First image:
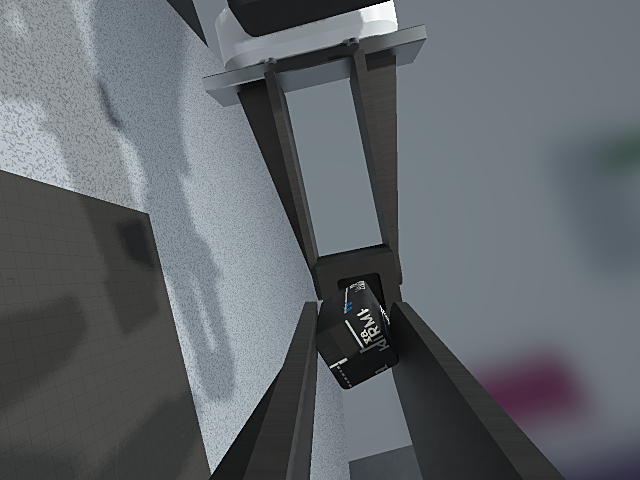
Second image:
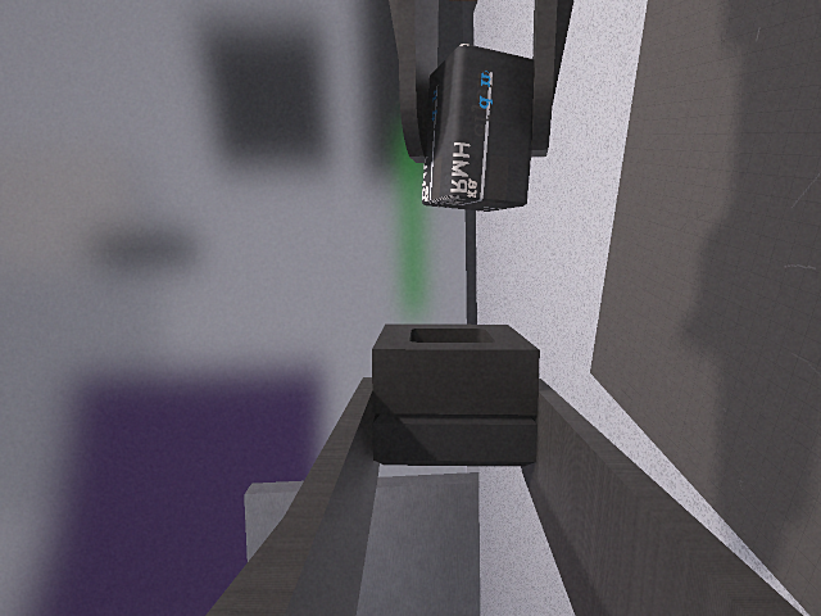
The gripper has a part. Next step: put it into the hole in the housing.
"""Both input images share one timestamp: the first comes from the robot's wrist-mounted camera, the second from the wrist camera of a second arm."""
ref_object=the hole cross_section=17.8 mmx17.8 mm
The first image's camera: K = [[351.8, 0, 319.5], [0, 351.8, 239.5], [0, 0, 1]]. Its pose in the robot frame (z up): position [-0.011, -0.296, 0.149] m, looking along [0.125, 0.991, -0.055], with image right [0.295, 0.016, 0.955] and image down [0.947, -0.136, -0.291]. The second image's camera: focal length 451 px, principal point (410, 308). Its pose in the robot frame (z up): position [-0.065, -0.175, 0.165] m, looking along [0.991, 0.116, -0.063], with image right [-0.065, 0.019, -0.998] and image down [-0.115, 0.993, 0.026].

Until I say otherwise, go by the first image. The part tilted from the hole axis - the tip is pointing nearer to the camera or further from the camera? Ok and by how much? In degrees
0°

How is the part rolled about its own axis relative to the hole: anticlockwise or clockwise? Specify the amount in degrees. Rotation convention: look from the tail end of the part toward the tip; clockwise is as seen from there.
Anticlockwise, 20°

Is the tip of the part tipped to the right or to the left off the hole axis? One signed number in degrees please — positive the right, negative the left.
3

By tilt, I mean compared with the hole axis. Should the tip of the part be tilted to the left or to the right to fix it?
The tip should be tilted to the left.

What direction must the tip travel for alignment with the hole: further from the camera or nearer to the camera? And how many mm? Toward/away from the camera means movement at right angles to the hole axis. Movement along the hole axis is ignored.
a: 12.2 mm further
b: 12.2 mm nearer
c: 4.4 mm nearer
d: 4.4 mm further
d

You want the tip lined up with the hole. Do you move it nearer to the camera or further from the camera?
Further

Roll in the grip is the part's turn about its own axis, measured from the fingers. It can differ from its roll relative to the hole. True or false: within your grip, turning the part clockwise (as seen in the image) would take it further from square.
False

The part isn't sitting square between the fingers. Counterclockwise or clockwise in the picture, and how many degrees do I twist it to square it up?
Clockwise, 32°

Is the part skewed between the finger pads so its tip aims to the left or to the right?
Right
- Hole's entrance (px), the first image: (361, 296)
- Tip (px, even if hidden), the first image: (354, 312)
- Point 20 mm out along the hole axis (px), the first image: (366, 313)
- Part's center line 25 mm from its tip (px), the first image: (355, 347)
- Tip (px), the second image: (471, 205)
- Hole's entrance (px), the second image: (450, 334)
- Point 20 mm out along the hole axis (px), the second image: (451, 244)
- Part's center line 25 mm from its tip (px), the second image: (481, 78)
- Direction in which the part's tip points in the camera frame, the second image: [-0.06, 0.99, 0.11]
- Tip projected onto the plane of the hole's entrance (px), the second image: (469, 338)
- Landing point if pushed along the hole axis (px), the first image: (350, 288)

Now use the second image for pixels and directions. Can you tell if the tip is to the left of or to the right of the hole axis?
Right

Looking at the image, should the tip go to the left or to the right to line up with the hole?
Left
